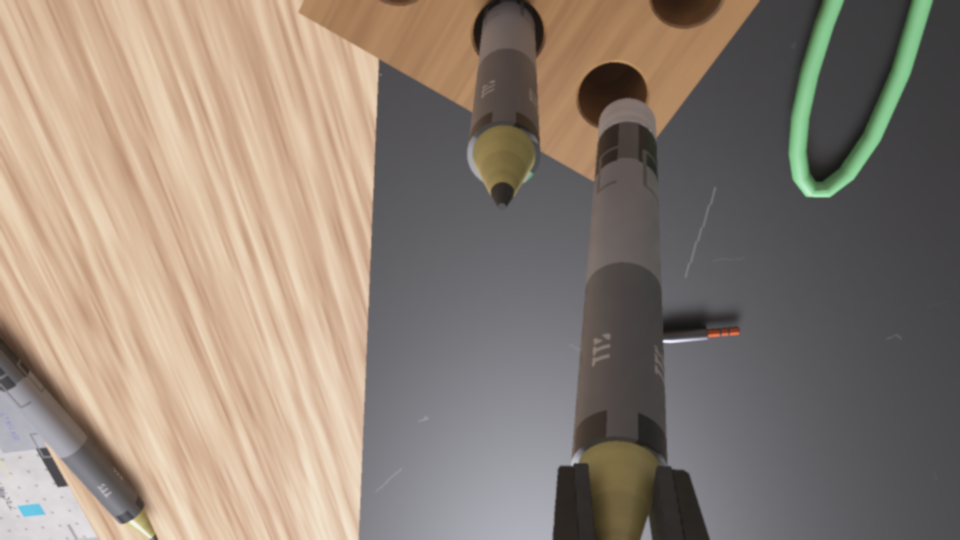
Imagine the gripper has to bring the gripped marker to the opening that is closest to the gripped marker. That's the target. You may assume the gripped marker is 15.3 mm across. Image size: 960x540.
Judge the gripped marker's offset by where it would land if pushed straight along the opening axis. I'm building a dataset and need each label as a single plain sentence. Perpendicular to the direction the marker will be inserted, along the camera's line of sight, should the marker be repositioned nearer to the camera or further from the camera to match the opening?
It should be repositioned further from the camera.

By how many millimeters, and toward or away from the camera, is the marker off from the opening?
1.8 mm toward the camera.

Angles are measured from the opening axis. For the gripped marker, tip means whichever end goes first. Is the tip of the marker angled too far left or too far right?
Too far right

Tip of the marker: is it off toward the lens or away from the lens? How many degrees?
Toward the lens, 1.9°

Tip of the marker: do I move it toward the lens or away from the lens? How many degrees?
Away from the lens, 1.9°

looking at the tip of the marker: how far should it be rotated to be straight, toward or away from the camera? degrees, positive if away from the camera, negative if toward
+1.9°

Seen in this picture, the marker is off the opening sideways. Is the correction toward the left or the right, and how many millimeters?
Toward the left, 2.1 mm

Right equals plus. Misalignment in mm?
2.1 mm
